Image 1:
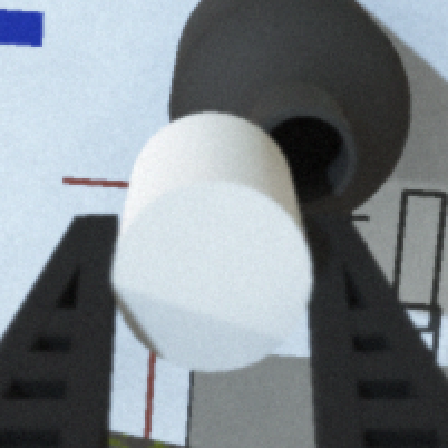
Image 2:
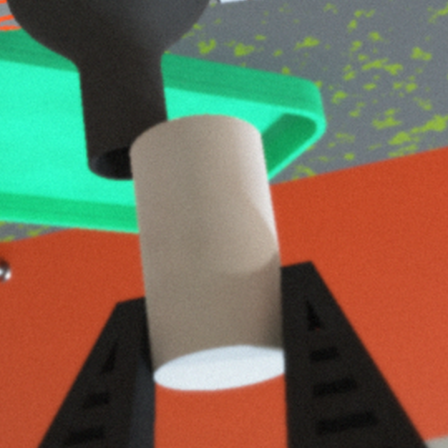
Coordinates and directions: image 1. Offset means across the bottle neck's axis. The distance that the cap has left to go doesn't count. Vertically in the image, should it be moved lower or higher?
Higher
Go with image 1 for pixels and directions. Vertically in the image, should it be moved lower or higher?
Higher
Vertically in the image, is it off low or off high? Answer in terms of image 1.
Low
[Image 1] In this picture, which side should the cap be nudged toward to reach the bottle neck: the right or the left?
It should be nudged toward the right.
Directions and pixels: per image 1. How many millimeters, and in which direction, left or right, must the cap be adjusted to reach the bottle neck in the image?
8.9 mm, right
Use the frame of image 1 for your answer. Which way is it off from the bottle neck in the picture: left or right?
Left
